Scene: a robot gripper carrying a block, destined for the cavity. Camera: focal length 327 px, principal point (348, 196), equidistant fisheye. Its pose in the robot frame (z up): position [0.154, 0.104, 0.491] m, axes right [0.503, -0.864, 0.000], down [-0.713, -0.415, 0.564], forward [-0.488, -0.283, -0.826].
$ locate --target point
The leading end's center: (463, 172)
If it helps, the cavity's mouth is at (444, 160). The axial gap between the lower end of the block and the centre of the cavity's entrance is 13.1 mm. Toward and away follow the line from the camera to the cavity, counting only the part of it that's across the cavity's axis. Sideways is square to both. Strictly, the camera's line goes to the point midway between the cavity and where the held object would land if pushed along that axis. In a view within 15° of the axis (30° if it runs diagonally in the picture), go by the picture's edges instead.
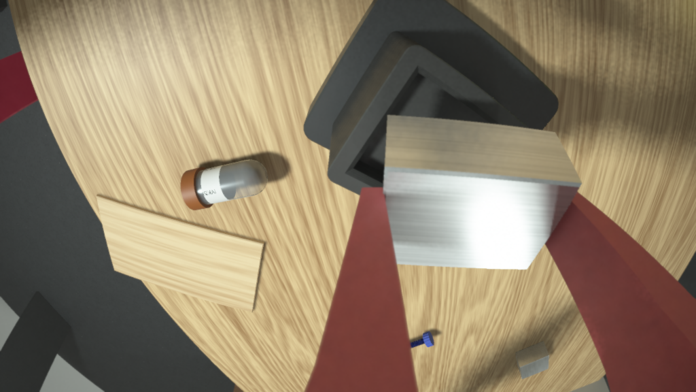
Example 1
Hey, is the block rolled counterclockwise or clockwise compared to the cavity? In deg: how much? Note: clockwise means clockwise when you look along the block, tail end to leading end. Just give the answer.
Counterclockwise, 31 degrees

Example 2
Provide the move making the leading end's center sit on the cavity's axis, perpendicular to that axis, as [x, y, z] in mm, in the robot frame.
[-3.7, 0.1, 0.0]

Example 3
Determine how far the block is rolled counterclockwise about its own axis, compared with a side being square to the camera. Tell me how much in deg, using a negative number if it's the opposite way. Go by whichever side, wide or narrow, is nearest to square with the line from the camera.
-21

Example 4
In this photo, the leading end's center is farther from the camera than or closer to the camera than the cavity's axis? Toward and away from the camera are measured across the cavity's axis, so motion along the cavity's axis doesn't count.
Closer

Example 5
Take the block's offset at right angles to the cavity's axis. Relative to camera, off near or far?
Near

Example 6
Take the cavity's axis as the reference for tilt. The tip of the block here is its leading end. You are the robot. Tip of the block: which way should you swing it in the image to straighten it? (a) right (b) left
b

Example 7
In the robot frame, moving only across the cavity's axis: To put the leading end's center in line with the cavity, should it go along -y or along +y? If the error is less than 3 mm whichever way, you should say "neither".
neither

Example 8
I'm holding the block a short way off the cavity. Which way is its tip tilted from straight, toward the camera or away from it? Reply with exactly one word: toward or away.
toward

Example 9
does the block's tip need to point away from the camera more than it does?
yes

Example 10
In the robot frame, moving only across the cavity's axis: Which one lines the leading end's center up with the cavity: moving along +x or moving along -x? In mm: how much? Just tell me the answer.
-x, 3.7 mm

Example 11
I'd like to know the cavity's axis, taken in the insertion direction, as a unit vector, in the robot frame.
[0.00, 0.00, -1.00]

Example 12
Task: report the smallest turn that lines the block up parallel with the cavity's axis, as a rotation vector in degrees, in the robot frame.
[0, 14, 0]

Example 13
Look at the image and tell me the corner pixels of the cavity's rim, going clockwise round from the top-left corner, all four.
(419, 74), (526, 152), (460, 227), (353, 171)

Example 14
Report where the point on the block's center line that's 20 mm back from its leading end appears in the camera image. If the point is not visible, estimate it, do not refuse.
(472, 225)

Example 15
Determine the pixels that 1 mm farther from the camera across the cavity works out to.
2.5

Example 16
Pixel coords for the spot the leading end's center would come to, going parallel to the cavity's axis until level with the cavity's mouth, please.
(451, 152)
